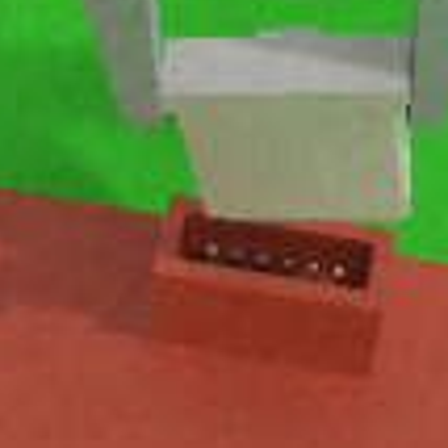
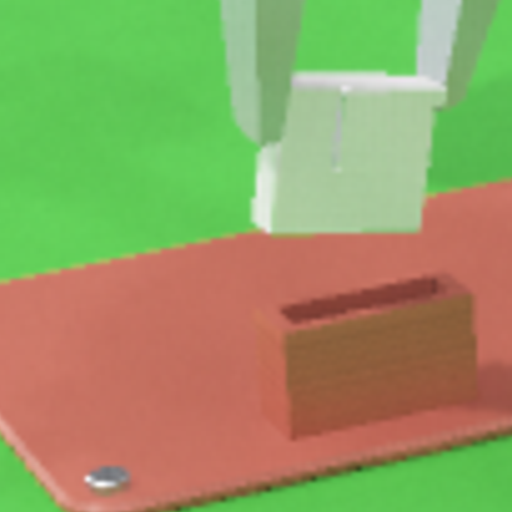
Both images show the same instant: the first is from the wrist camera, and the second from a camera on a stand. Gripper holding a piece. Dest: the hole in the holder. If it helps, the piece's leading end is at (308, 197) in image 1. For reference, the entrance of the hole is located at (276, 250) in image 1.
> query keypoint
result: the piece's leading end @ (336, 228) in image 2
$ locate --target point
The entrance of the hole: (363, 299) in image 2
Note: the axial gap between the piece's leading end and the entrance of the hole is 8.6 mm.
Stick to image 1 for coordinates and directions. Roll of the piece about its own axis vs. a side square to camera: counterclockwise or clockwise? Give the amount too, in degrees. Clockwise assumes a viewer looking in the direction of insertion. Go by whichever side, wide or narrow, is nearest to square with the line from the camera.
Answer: Clockwise, 15°

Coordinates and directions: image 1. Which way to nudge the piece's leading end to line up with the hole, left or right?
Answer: Left

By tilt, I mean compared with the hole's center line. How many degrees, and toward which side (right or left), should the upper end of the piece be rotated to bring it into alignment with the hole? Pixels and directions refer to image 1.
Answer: 11° to the right

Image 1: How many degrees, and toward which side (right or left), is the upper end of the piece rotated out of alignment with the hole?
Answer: 11° to the left

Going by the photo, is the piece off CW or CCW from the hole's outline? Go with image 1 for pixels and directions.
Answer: It's off 3° CCW.

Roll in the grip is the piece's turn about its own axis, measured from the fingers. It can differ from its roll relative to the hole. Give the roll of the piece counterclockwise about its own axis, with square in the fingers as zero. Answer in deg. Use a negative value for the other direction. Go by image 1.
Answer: -7

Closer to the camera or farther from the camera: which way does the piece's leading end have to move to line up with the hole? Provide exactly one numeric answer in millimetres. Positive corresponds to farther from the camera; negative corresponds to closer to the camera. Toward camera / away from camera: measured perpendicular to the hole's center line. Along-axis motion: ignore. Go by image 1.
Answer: 0
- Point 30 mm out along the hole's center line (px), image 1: (293, 4)
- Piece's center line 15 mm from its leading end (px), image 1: (284, 72)
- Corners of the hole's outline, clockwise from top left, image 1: (186, 210), (375, 242), (367, 291), (175, 258)
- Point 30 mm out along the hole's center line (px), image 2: (346, 28)
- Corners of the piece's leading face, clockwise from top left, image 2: (250, 222), (401, 220), (421, 233), (269, 235)
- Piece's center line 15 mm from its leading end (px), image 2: (352, 89)
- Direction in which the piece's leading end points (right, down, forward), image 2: [-0.10, 0.91, 0.41]
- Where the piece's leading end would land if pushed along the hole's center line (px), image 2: (341, 304)
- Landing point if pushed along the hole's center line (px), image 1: (302, 255)

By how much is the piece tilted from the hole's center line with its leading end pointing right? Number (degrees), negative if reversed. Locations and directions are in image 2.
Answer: -10

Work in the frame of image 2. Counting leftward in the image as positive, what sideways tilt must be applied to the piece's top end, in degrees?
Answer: 10°
